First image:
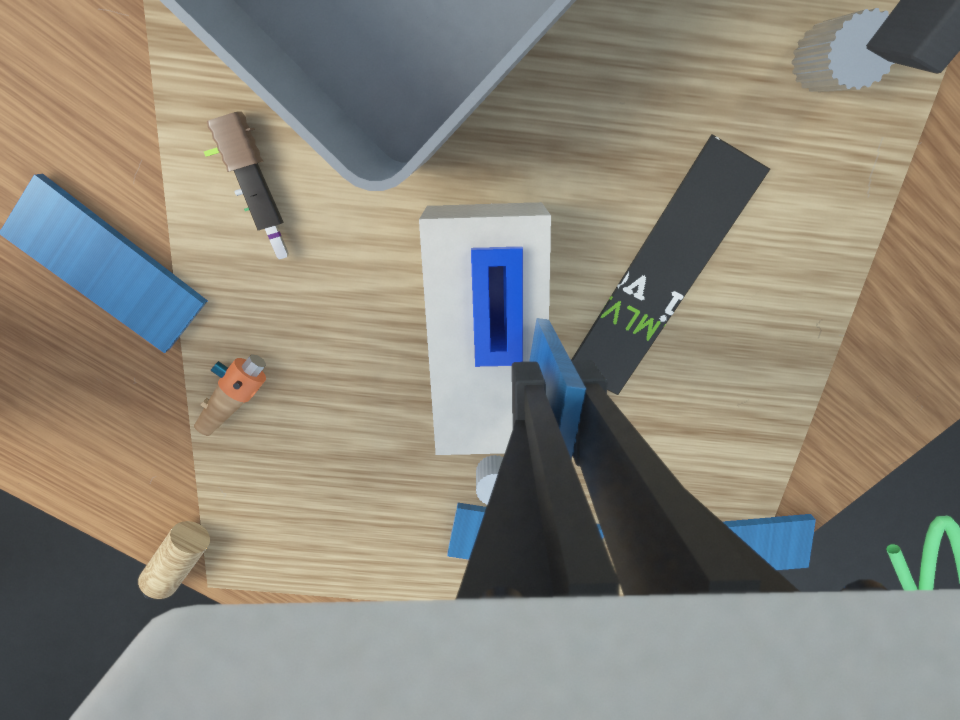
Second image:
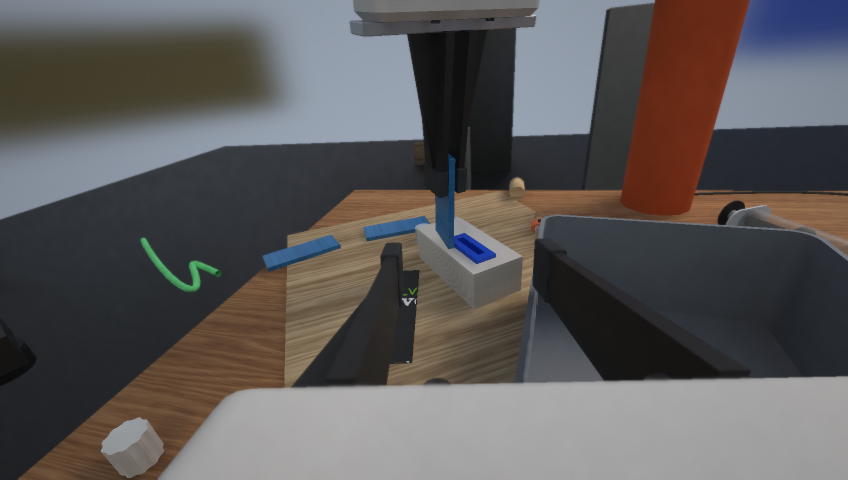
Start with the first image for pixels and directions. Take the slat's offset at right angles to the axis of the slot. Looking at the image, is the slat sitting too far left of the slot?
No
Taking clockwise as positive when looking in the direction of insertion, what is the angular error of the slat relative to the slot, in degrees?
9°
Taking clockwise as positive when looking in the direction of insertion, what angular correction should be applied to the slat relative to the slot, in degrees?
-9°
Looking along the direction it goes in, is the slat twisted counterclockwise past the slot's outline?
No.
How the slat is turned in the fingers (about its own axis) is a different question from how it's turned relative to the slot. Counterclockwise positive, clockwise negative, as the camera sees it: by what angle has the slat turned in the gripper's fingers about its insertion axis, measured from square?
-9°
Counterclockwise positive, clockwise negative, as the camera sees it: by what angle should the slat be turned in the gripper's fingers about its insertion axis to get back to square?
9°
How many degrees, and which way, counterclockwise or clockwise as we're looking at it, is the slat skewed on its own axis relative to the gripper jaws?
9 degrees clockwise
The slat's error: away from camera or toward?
Away from the camera.
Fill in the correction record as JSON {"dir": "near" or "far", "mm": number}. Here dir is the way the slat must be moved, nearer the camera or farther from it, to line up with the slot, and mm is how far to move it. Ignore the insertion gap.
{"dir": "near", "mm": 19.7}
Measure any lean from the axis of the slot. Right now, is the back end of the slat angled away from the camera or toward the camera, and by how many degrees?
Toward the camera, 6 degrees
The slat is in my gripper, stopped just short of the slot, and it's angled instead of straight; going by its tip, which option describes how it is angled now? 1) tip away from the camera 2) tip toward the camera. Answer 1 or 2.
1
